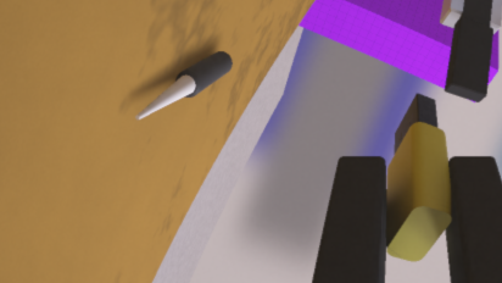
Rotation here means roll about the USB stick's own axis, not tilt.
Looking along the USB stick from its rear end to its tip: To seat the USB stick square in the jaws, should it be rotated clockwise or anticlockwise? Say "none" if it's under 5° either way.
Anticlockwise

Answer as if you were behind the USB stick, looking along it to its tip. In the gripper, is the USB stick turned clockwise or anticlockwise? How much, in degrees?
Clockwise, 24.0°

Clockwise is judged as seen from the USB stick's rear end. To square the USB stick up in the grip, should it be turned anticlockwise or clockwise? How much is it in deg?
Anticlockwise, 24.0°

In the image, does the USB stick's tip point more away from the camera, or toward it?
Away
